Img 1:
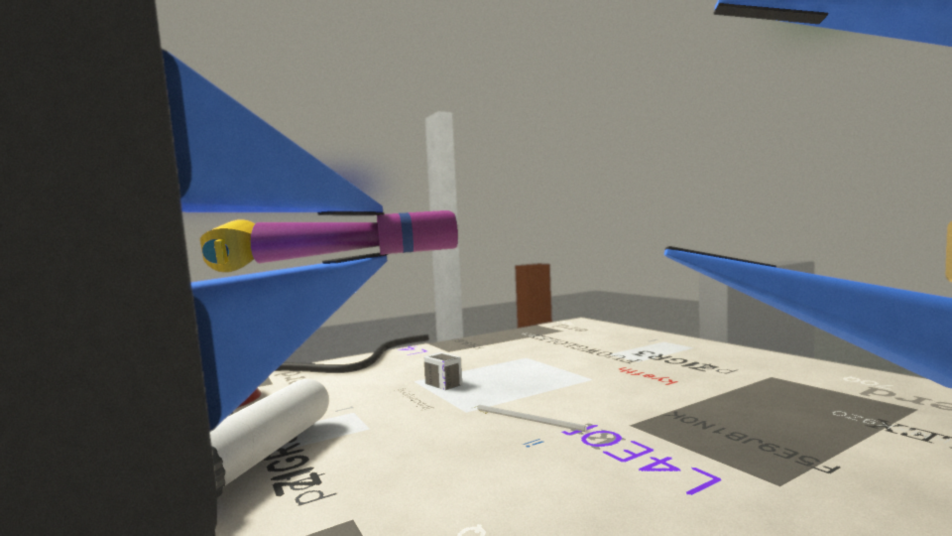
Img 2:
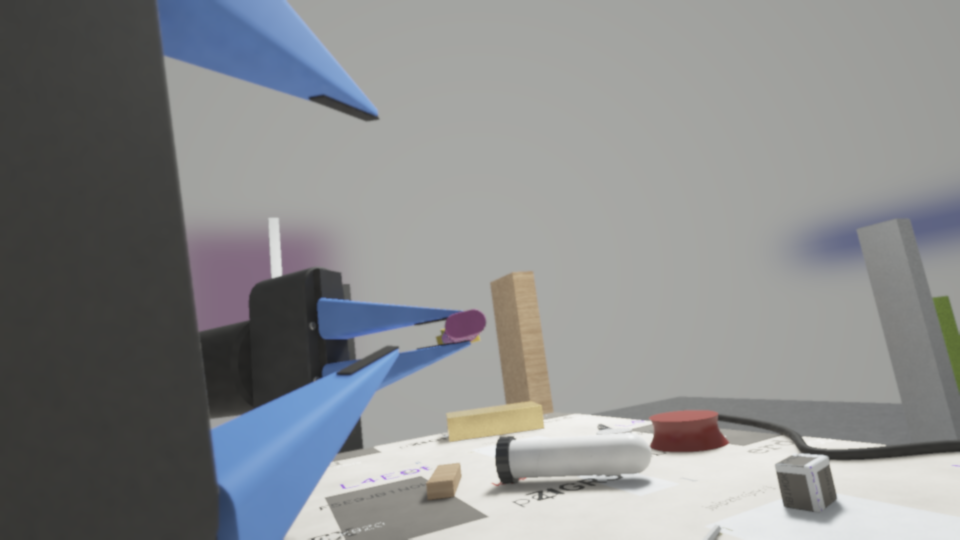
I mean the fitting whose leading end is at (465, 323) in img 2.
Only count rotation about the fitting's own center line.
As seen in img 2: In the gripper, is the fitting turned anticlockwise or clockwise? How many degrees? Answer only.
8° anticlockwise

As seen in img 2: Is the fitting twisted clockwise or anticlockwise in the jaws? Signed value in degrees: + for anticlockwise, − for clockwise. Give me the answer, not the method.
8

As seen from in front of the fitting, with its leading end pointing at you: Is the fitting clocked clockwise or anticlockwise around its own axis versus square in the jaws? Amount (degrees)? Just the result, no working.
8° anticlockwise
